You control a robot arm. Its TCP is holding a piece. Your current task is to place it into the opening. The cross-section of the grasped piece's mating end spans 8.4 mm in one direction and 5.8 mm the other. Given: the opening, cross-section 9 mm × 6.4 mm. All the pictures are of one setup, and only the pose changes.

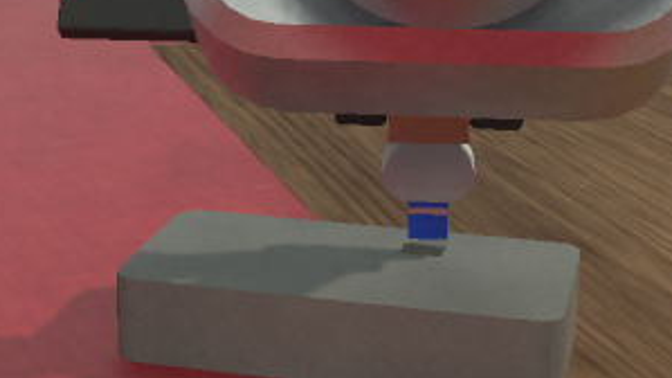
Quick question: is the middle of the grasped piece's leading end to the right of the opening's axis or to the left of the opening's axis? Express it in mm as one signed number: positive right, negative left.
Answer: 1.2
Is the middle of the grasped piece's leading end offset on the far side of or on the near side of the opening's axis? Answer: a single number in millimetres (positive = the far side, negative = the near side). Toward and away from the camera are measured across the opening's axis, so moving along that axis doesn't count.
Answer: -1.9
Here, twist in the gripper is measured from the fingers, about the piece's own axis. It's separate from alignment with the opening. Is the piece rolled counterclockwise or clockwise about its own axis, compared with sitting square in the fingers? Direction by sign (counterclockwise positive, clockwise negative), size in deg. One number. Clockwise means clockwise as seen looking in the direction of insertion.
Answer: 0
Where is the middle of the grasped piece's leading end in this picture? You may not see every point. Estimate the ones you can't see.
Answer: x=427, y=235
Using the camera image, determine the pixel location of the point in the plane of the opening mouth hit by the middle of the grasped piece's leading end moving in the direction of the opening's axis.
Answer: x=427, y=252
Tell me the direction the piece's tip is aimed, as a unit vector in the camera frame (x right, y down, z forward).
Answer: [0.01, 0.98, 0.21]
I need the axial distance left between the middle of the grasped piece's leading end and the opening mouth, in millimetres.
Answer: 3.9 mm

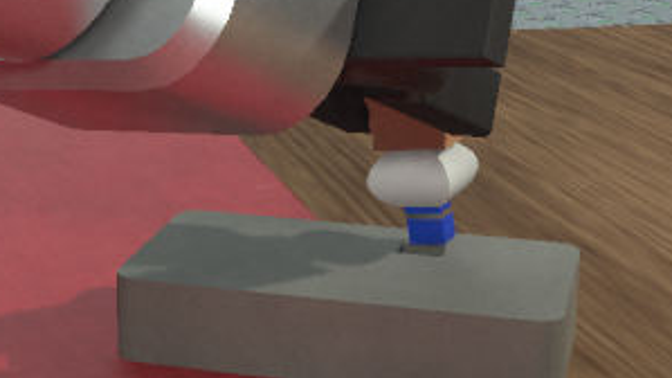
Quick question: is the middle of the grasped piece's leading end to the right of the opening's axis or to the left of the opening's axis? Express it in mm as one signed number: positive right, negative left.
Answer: 2.5
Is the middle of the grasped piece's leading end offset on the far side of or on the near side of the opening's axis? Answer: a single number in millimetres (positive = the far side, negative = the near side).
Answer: 3.9
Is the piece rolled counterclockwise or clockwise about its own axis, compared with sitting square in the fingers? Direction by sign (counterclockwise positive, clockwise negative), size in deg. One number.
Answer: 12
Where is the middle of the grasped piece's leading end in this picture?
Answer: x=433, y=240
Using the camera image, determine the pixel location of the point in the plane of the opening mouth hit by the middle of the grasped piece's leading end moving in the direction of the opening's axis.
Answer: x=433, y=244
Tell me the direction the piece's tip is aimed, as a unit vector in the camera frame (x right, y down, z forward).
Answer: [0.17, 0.98, 0.14]
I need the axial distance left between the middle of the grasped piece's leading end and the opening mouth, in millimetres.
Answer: 1.0 mm

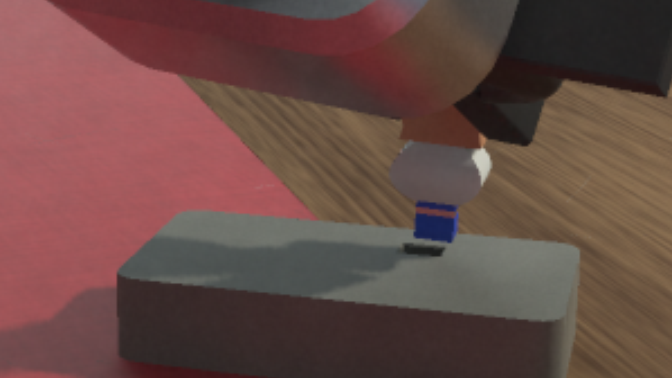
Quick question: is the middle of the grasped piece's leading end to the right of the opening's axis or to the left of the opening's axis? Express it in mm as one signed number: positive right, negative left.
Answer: 2.9
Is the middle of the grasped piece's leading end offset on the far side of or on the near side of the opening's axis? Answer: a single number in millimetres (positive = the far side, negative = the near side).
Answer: -0.4
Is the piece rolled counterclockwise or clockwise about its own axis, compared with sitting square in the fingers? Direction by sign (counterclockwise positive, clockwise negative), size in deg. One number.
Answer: 18
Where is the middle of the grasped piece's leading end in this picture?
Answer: x=435, y=236
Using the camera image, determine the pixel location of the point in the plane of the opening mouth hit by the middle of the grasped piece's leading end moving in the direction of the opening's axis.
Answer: x=434, y=250
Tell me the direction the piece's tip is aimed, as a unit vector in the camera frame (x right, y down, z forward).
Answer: [-0.05, 0.98, 0.19]
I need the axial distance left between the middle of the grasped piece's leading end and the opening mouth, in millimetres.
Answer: 3.2 mm
